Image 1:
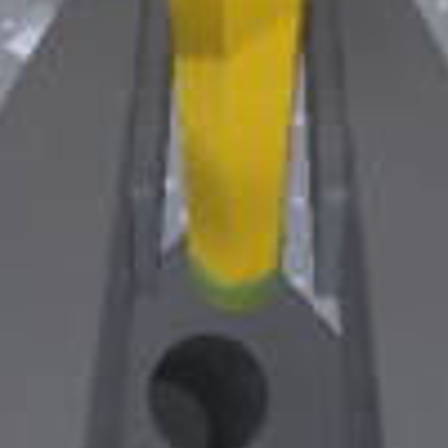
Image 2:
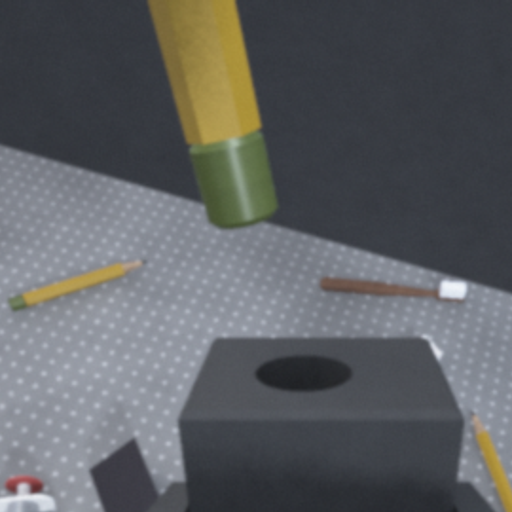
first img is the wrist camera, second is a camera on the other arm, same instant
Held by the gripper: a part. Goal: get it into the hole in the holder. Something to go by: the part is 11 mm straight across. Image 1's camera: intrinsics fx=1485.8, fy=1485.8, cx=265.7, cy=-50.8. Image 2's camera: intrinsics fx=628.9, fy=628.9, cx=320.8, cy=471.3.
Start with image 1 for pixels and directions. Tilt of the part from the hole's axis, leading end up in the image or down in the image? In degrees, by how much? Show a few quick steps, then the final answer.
Leading end at (236, 267)
50 mm back along its center line: (238, 112)
If it were straight, that would be at (347, 148)
The difference has a component of 32.4 px up in the image
At about 10.8 px/mm, that's 32.4 / 10.8 = 3.0 mm
Its tail end leans asin(3.0 / 50) = 3° that way, so its leading end points down in the image
=> Down, 3 degrees
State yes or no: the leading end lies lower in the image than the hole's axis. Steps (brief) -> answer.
Leading end at (236, 267), hole at (209, 395)
Gap along the axis ≈ 22.1 mm
Pushed straight in, it lands at (203, 303)
Its miss has a component of 92.4 px up in the image
Scale that way ≈ 7.83 px/mm
Offset = 92.4 / 7.83 = 11.8 mm
=> No
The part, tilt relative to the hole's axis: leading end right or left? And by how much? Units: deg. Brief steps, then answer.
Leading end at (236, 267)
50 mm back along its center line: (238, 112)
If it were straight, that would be at (347, 148)
The difference has a component of 106.0 px left
At about 10.96 px/mm, that's 106.0 / 10.96 = 9.7 mm
Its tail end leans asin(9.7 / 50) = 11° that way, so its leading end points right
=> Right, 11 degrees
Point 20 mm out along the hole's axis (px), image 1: (239, 372)
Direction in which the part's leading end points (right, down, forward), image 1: [-0.02, 0.47, 0.88]
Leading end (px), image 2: (244, 219)
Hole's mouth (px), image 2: (303, 372)
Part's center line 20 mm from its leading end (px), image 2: (208, 69)
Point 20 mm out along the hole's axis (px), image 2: (301, 243)
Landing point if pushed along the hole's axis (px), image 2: (252, 355)
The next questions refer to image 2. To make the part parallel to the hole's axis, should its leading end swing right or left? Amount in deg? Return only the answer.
Left, 11 degrees
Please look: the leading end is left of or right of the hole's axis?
Left
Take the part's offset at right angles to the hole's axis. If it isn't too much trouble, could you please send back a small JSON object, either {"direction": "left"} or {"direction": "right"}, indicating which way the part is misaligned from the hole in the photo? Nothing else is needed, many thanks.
{"direction": "left"}
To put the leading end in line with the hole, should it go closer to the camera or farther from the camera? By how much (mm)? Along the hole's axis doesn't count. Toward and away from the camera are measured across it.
Closer, 8.3 mm
